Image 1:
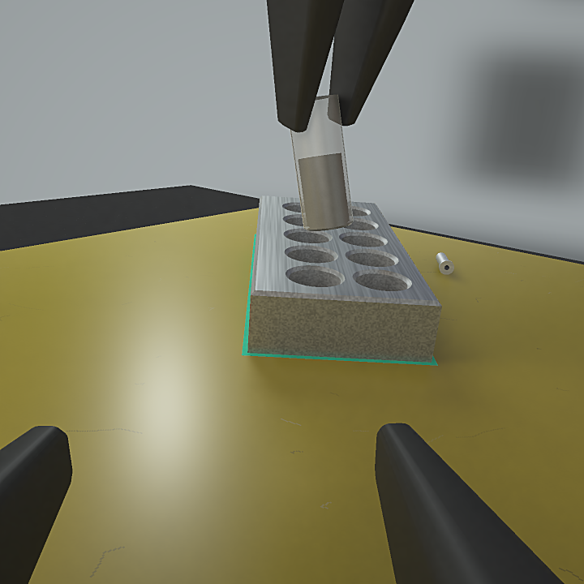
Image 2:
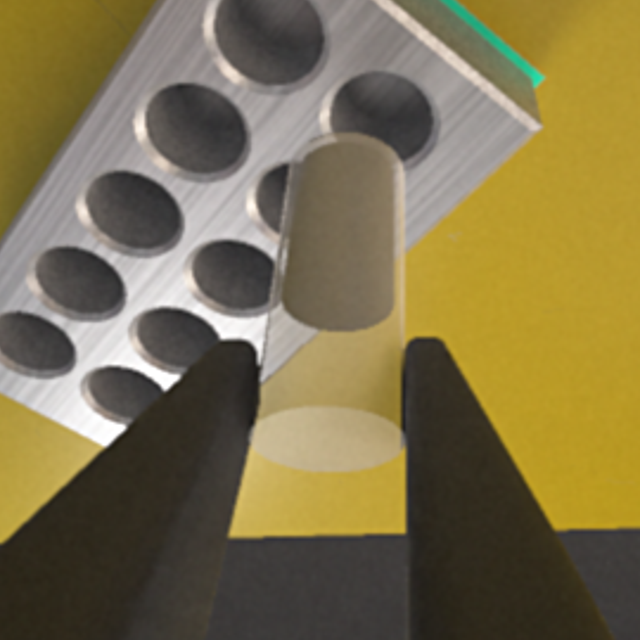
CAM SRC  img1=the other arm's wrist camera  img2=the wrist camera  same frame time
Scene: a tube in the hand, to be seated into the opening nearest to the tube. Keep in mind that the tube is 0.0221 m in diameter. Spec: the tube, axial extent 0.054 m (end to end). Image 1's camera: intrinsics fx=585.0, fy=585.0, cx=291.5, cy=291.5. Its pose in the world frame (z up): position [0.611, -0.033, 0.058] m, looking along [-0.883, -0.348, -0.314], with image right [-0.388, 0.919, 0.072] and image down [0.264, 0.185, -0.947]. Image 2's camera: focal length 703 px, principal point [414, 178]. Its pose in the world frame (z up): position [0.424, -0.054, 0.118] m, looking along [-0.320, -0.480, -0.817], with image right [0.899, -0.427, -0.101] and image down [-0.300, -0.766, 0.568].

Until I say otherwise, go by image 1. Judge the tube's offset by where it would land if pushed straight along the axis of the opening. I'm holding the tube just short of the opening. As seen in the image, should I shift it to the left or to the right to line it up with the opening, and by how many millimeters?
To the left, 4 mm
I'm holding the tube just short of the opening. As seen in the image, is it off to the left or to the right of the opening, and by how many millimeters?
To the right, 4 mm
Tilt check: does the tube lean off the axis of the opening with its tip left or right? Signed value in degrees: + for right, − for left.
13
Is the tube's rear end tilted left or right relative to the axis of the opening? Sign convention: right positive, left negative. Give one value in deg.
-13
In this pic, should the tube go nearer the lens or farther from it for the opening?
Nearer
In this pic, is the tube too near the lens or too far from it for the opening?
Too far
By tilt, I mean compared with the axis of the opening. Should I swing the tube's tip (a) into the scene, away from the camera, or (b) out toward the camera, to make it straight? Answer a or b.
a
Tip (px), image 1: [328, 226]
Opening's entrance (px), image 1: [315, 275]
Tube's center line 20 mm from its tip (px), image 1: [322, 181]
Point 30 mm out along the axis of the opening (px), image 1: [321, 211]
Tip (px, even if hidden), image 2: [347, 170]
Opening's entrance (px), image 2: [380, 123]
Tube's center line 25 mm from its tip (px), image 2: [339, 274]
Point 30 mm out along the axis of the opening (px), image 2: [365, 196]
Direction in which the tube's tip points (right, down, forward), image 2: [-0.01, -0.72, 0.69]
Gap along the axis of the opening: 23 mm
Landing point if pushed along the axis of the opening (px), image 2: [361, 117]
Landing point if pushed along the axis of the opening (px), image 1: [323, 274]
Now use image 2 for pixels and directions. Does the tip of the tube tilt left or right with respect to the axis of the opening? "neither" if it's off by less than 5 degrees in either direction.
Left
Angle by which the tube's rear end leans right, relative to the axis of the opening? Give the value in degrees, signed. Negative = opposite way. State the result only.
7
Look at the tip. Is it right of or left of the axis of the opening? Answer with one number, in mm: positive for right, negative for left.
-4
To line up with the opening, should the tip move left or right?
Right
